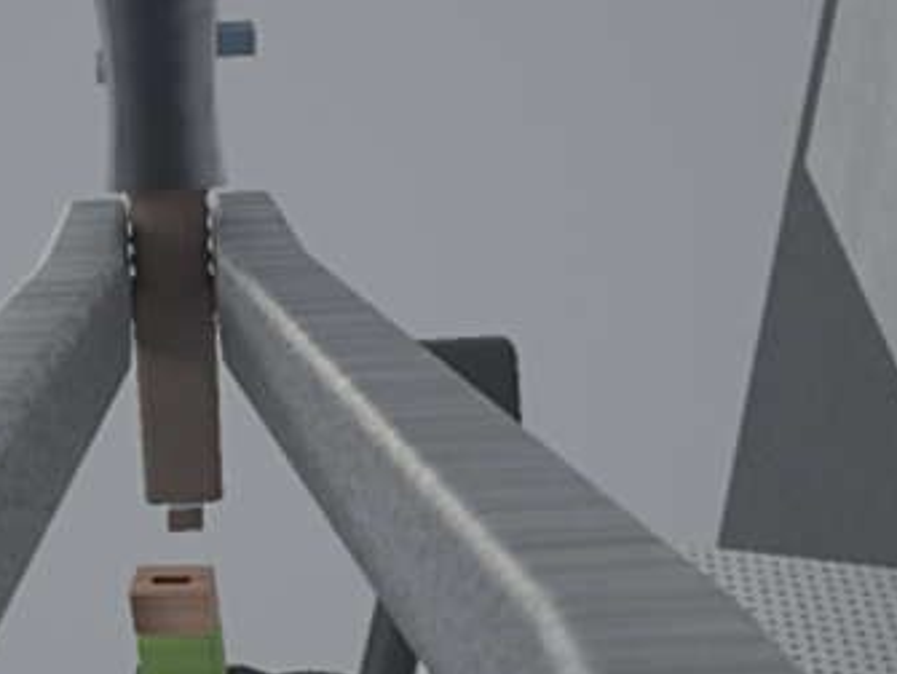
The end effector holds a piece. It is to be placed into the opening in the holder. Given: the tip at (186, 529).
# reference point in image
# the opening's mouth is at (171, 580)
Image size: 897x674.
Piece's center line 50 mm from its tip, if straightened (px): (133, 151)
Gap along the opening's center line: 7.8 mm
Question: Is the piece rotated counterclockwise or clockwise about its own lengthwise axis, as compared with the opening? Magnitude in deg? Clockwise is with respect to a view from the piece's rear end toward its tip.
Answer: Unclear from this view: probably between 2 deg counterclockwise and 34 deg counterclockwise. I'd look again from closer, or from another side.
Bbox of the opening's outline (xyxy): [150, 576, 192, 583]
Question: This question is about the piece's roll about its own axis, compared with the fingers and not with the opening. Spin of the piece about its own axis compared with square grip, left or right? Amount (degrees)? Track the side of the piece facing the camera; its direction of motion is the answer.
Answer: Can't tell exactly from this view: somewhere between 19 deg left and 13 deg right. A closer look or another angle would help.
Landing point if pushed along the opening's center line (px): (193, 581)
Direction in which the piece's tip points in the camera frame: [0.06, 0.92, 0.39]
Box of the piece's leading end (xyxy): [167, 526, 204, 532]
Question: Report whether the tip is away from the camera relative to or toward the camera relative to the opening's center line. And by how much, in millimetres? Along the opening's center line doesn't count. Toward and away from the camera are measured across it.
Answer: Toward, 0.9 mm
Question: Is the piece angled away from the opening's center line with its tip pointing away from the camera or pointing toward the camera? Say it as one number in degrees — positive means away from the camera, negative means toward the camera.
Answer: 1
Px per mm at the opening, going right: 7.6
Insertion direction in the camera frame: [0.13, 0.92, 0.37]
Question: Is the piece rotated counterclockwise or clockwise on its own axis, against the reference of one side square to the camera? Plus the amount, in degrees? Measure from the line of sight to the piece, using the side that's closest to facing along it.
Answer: Unclear from this view: probably between 10 deg clockwise and 22 deg counterclockwise. I'd look again from closer, or from another side.
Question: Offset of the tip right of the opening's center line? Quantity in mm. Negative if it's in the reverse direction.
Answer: 2.8
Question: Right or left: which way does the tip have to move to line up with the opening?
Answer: Left
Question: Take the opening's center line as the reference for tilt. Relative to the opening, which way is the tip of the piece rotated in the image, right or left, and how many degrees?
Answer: Left, 4 degrees
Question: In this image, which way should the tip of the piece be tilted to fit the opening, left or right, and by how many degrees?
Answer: Right, 4 degrees
